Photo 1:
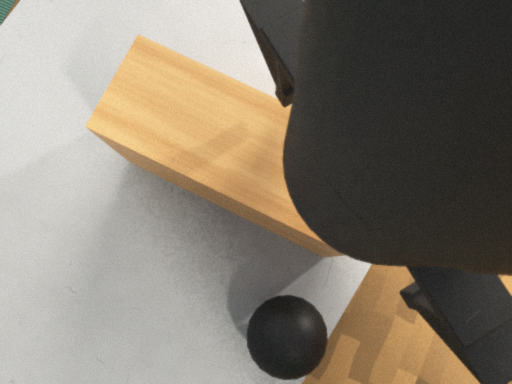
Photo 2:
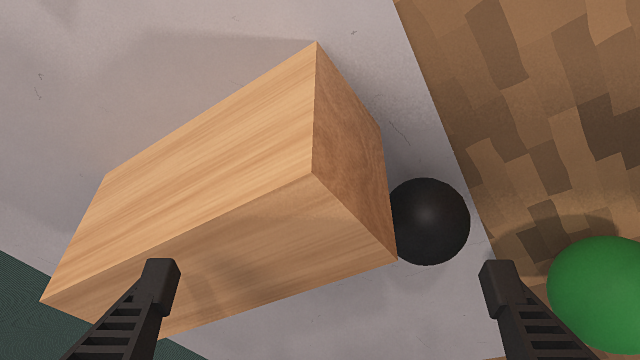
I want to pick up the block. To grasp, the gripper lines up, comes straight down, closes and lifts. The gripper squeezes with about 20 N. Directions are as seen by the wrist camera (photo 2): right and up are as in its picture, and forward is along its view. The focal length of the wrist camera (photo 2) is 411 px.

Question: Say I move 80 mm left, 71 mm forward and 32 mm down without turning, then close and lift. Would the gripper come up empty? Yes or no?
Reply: Yes

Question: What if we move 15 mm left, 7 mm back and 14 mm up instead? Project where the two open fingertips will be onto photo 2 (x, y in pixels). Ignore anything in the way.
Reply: [121, 223] and [439, 224]

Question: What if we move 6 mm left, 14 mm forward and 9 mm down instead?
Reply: [175, 283] and [448, 284]
